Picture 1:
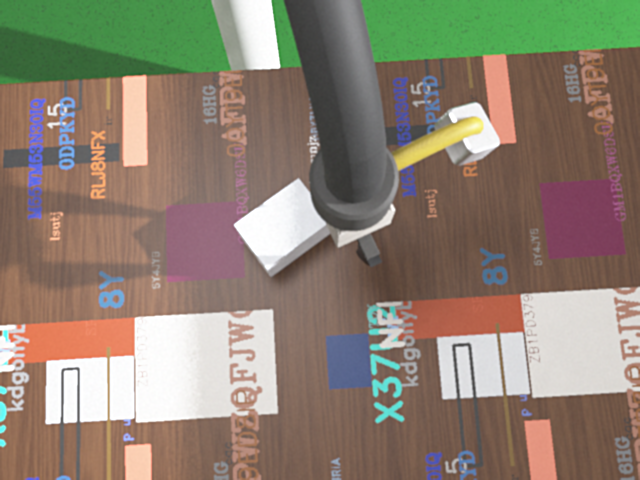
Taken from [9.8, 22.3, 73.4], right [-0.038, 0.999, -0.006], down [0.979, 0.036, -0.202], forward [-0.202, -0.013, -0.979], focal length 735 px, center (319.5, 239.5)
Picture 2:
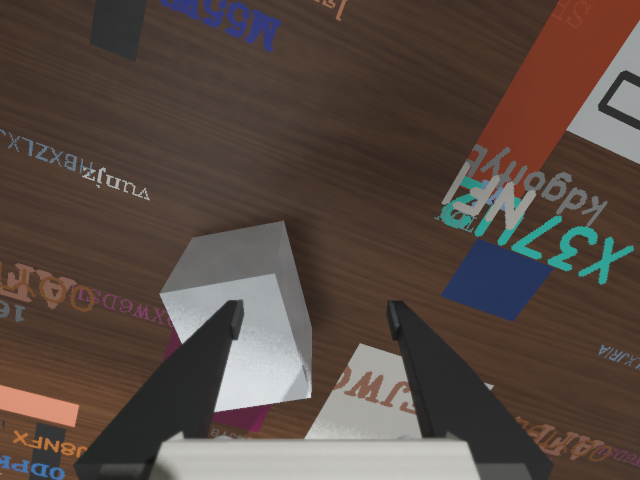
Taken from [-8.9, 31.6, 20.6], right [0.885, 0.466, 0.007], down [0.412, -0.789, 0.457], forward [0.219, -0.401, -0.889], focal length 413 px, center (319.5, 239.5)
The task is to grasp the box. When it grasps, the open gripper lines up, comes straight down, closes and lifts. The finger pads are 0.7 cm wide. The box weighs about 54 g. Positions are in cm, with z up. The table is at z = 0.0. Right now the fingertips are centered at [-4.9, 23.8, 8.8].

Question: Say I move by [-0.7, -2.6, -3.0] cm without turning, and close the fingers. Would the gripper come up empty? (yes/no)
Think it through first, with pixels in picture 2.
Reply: Open fingertips: [217, 302] and [331, 302]
Their height above the table: 5.7 cm
Way in: clear.
Between the pads: nothing. They close 0.3 cm short of it.
Answer: yes

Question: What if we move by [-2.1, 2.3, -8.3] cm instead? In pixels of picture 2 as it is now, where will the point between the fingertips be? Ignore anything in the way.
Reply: [300, 155]

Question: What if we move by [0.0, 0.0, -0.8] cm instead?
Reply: [315, 293]

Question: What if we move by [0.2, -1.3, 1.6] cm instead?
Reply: [303, 365]

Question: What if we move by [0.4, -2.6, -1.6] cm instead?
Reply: [294, 332]

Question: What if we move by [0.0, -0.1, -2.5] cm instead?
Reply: [314, 271]

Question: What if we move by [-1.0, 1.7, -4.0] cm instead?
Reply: [312, 210]

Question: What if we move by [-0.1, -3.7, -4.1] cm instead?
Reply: [277, 309]

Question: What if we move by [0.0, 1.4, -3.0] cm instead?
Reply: [332, 236]
